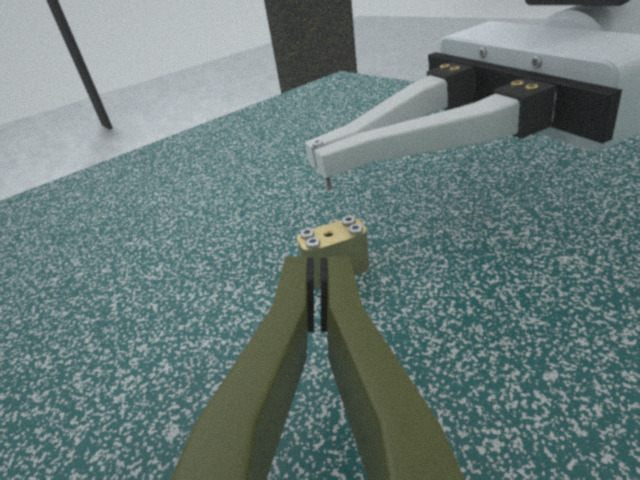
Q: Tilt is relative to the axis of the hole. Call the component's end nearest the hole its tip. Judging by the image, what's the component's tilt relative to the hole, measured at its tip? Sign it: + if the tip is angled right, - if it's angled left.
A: 7°

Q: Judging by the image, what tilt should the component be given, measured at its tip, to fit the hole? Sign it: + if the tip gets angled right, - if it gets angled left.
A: -7°

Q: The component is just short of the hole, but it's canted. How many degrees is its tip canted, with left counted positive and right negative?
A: -7°

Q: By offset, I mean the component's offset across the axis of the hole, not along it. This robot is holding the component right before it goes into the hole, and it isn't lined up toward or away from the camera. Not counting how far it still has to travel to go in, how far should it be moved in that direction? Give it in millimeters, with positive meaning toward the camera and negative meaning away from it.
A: +3.7 mm

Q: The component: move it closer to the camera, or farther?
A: Closer

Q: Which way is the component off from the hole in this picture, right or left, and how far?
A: Right, 3.6 mm
